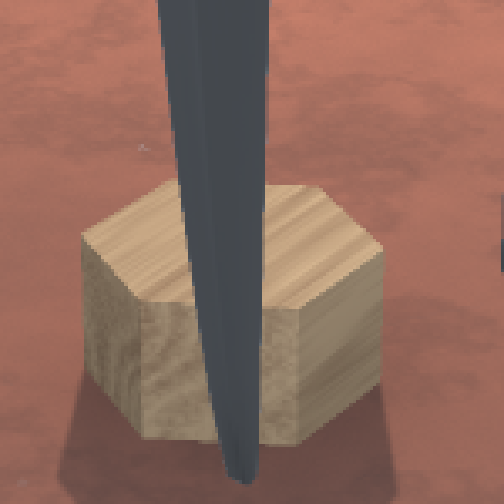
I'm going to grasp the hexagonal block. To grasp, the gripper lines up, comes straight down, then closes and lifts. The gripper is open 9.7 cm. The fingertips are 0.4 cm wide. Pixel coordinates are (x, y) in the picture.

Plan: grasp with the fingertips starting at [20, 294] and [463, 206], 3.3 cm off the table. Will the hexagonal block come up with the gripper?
No.
